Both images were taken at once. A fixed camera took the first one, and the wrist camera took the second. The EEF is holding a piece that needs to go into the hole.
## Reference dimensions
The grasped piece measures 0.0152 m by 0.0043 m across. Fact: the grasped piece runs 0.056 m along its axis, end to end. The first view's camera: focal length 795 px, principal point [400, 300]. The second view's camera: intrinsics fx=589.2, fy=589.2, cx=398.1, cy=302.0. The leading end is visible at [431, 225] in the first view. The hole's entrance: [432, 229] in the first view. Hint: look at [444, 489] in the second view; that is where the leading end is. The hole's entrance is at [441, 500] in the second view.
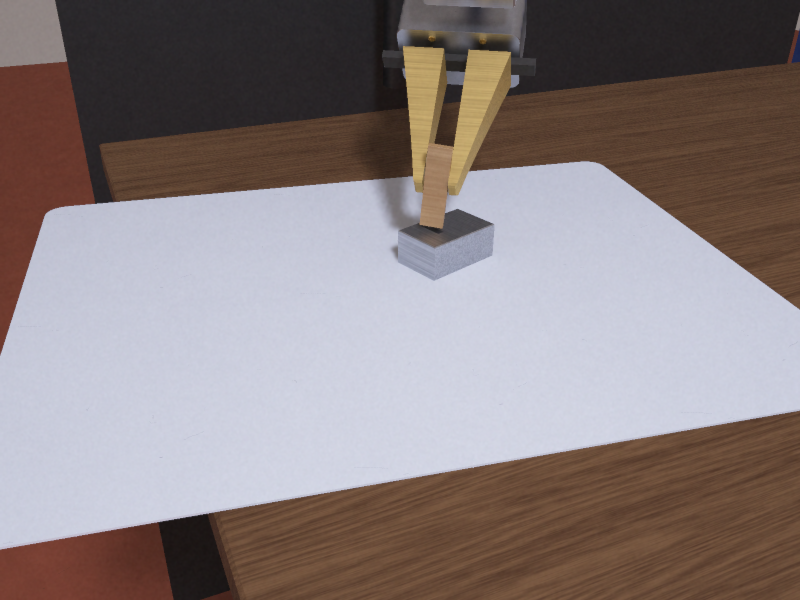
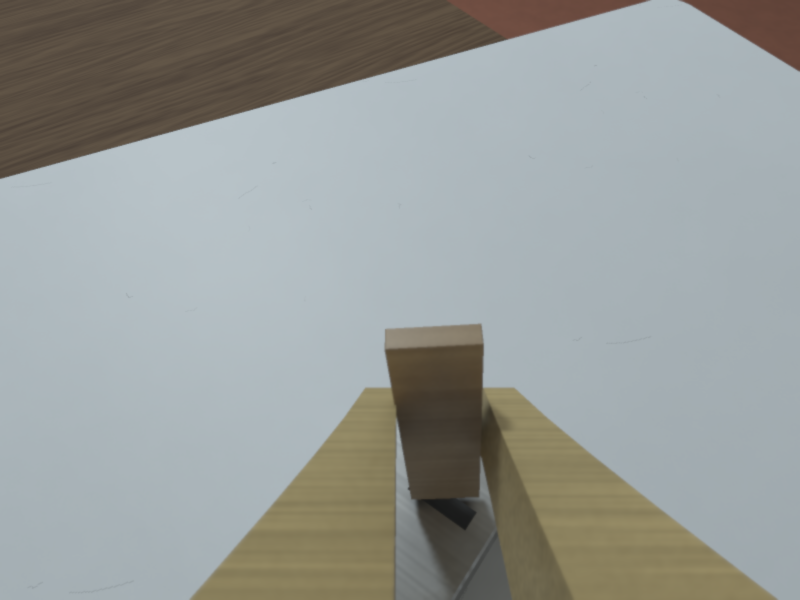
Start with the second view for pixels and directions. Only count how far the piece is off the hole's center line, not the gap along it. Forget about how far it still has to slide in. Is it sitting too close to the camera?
No
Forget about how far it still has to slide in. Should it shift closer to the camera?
Yes
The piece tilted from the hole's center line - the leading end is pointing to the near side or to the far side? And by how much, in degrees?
near side, 3 degrees
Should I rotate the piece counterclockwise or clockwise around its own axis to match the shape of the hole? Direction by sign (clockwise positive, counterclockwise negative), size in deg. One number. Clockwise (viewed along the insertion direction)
+36
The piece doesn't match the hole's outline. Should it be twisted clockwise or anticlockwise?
clockwise
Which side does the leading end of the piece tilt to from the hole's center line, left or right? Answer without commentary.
right
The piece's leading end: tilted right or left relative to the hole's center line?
right
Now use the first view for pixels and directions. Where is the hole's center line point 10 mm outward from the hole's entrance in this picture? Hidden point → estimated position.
[432, 215]
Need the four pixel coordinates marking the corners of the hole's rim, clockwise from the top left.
[421, 226], [427, 224], [443, 231], [438, 233]
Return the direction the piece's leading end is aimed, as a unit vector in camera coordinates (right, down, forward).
[-0.08, 0.82, 0.57]
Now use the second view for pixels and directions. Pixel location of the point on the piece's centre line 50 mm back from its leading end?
[435, 359]
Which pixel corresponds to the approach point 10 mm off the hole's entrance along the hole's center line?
[444, 484]
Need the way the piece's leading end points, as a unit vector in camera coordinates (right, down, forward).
[0.09, 0.66, 0.75]
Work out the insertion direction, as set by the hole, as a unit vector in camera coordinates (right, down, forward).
[0.00, 0.61, 0.79]
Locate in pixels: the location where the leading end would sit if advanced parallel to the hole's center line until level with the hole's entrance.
[443, 494]
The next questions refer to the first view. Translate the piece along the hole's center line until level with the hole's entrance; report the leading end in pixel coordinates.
[431, 229]
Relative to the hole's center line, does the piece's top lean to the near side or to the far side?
near side
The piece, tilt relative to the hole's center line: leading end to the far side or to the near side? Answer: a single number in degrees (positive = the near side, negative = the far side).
-5
